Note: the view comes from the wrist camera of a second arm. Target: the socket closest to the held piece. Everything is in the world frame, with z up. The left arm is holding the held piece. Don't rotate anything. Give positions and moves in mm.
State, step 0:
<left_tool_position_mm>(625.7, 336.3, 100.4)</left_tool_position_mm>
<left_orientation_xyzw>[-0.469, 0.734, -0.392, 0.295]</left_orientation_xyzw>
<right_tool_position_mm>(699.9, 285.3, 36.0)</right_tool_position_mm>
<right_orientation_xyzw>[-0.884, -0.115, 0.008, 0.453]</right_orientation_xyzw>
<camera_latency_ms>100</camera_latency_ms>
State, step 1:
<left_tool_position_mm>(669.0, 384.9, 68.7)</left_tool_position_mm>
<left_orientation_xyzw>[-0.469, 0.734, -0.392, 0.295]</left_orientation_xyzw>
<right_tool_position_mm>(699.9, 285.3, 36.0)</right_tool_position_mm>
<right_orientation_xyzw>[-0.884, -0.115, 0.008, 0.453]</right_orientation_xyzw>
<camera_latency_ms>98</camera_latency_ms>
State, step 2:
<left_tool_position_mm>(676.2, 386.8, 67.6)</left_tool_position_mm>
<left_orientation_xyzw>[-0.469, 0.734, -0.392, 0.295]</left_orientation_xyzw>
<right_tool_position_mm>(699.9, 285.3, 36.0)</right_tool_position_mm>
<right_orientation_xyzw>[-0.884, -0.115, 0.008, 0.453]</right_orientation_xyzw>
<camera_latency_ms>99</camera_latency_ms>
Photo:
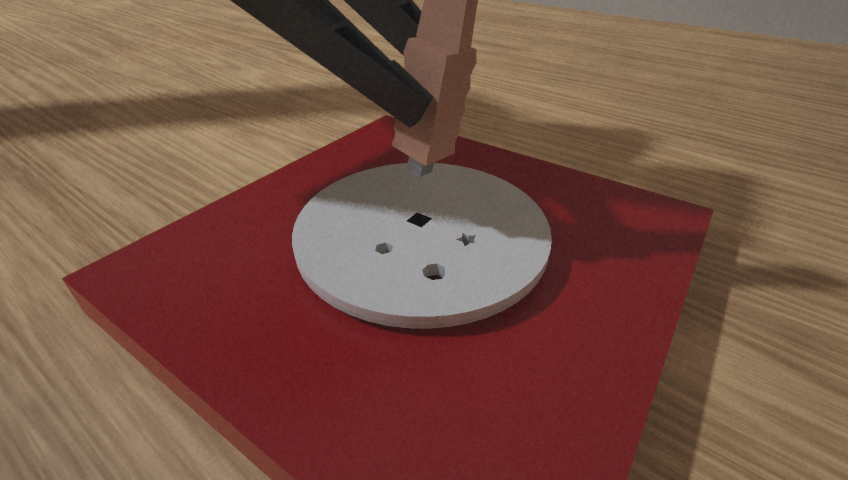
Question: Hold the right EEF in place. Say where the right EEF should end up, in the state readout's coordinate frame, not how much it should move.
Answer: (699.9, 285.3, 36.0)
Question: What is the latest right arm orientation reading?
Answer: [-0.884, -0.115, 0.008, 0.453]
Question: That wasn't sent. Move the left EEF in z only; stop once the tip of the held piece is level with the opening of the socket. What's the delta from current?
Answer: (0.0, 0.0, -19.4)
